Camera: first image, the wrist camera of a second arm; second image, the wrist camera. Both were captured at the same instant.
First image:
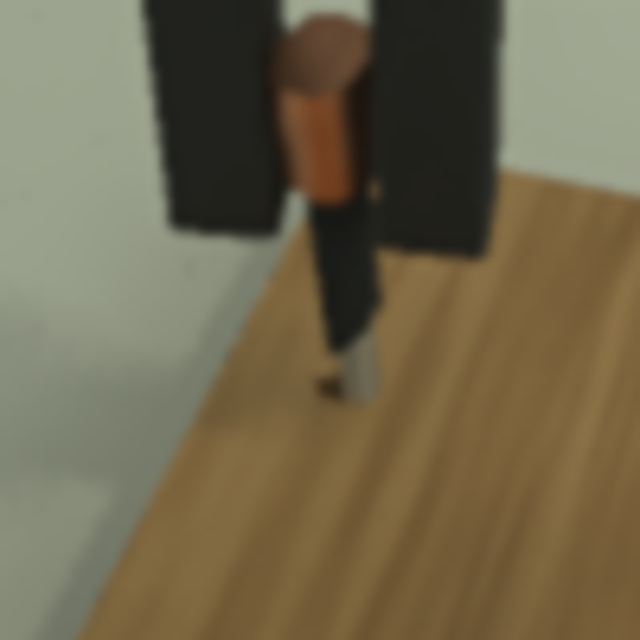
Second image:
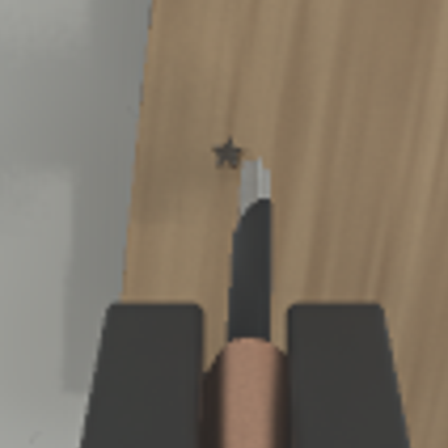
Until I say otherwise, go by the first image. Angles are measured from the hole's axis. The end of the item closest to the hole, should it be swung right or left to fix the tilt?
It should be swung left.
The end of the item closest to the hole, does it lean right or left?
It leans right.
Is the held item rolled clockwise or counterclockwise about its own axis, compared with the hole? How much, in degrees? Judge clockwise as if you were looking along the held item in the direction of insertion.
Unclear from this view: probably between 21.0 deg clockwise and 13.0 deg counterclockwise. A closer look or another angle would help.
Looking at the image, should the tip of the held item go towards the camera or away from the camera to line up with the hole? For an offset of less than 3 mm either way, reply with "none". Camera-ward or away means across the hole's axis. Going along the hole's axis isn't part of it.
none
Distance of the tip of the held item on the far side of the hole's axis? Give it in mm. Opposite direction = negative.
-2.2
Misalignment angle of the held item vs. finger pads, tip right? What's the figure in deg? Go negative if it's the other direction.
1.6
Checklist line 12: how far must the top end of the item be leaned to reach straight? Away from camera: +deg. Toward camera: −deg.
17.9°
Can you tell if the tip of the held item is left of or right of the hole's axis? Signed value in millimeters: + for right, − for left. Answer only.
3.5
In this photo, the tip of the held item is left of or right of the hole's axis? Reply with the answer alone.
Right
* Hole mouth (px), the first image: [332, 387]
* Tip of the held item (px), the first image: [363, 391]
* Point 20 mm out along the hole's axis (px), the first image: [337, 246]
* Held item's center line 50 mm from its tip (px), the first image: [327, 110]
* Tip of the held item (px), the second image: [254, 168]
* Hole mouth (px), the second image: [228, 155]
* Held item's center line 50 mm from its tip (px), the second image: [244, 424]
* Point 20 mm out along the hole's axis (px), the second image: [229, 192]
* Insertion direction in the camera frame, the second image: [-0.03, -0.36, 0.93]
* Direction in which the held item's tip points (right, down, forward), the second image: [0.03, -0.63, 0.77]
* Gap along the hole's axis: 1.4 mm
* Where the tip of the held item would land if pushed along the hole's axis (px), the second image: [253, 166]
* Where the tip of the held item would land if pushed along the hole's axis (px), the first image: [362, 400]
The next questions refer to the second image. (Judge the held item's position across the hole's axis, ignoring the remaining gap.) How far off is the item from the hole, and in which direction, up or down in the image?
1.7 mm down
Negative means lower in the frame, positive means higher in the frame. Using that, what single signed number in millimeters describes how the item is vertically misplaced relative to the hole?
-1.7 mm
